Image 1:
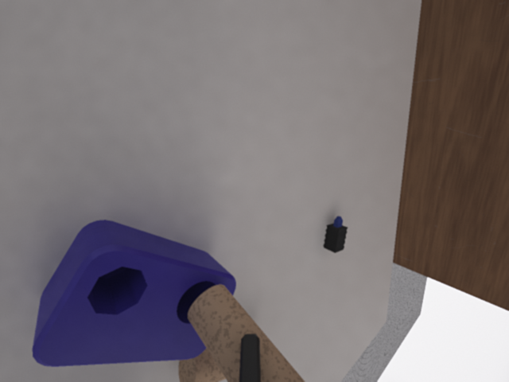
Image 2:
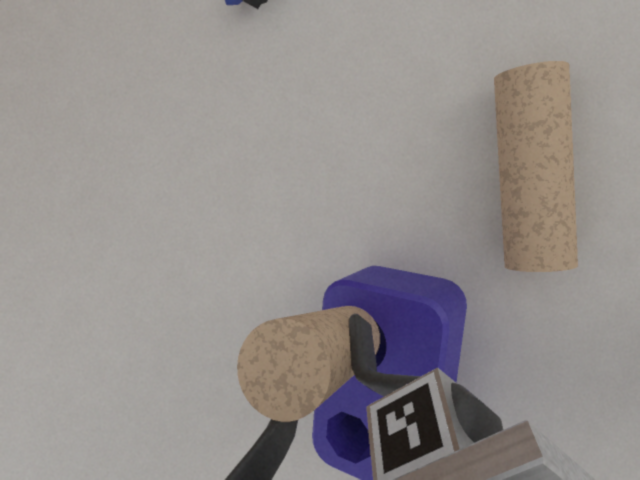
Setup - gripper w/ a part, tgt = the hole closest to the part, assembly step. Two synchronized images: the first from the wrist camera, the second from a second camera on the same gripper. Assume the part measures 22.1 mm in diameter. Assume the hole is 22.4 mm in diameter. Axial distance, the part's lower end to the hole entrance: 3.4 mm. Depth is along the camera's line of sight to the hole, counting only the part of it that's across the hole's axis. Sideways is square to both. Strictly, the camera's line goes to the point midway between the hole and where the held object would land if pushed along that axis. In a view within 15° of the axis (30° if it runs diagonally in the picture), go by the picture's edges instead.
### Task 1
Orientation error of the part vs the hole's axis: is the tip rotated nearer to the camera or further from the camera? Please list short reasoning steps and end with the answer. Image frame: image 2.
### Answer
If it were straight, the part would be seen about 32° from end-on
It's seen about 15° from end-on
Its rear end leans 32 - 15 = 17° nearer to the camera, so its tip points further from the camera
So: Further

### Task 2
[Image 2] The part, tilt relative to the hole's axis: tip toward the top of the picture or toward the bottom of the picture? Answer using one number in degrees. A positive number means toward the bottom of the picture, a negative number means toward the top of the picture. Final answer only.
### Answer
2
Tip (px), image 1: x=207, y=302
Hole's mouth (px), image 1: x=198, y=302
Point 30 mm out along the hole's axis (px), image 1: x=231, y=346
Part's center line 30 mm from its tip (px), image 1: x=247, y=356
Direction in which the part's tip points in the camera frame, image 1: [-0.66, -0.46, 0.59]
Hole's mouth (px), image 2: x=357, y=341
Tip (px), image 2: x=349, y=336
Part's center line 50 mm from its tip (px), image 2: x=303, y=359
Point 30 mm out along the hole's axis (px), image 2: x=317, y=373
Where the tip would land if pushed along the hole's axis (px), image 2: x=353, y=333
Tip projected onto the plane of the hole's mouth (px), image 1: x=204, y=298
